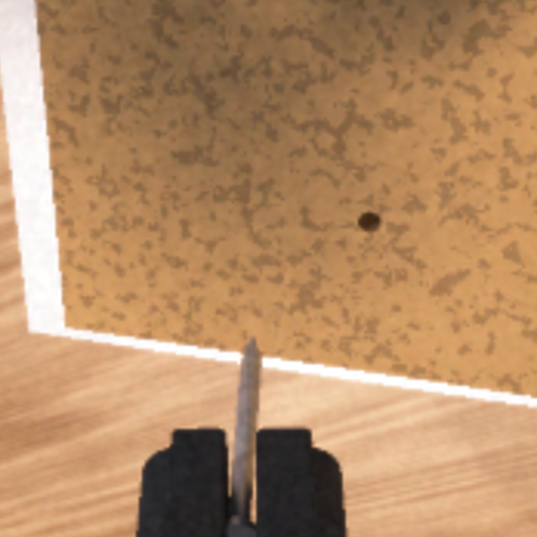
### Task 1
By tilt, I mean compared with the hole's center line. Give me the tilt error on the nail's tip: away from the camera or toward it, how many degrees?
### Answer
Toward the camera, 5°
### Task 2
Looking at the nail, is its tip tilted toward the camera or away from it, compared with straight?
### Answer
toward
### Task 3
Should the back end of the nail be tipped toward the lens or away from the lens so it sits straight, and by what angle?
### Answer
Toward the lens, 5°
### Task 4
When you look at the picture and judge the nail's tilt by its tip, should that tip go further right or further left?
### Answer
The tip should go further right.
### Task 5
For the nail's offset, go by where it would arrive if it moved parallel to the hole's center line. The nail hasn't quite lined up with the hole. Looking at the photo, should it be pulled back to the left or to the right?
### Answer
It should be pulled back to the right.
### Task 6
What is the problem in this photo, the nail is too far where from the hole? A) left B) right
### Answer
A
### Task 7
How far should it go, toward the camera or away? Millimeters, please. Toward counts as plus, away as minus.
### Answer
-2 mm
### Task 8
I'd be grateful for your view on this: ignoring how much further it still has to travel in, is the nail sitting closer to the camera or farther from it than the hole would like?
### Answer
closer
